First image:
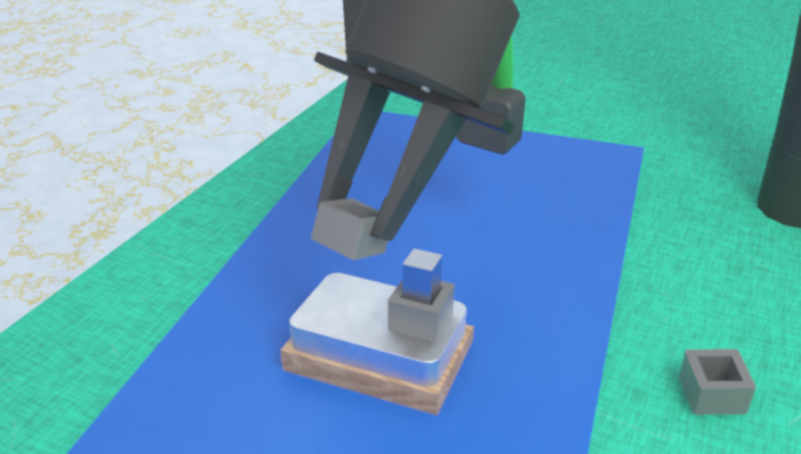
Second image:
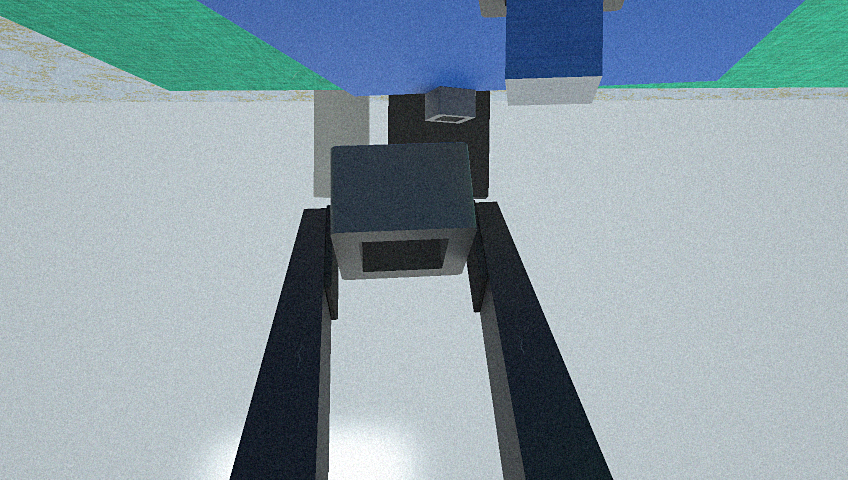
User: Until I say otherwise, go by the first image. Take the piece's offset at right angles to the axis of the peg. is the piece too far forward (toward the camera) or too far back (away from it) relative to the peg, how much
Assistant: too far forward, 6.4 mm
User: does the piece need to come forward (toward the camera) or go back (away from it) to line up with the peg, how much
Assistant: back, 6.4 mm
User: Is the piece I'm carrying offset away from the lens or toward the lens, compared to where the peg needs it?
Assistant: It's offset toward the lens.
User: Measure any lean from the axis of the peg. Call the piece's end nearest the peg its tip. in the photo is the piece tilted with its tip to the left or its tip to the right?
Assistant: left
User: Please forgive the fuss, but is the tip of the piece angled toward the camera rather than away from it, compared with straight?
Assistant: Yes
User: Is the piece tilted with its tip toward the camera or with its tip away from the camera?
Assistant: It's tilted 14° with its tip toward the camera.
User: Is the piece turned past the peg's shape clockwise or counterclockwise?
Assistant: clockwise
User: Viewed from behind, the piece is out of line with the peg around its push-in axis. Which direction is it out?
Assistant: Clockwise
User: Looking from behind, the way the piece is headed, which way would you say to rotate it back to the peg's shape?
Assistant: Counterclockwise.
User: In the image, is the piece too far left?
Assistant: Yes
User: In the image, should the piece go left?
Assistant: No
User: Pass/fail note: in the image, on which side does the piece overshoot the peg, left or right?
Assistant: Left
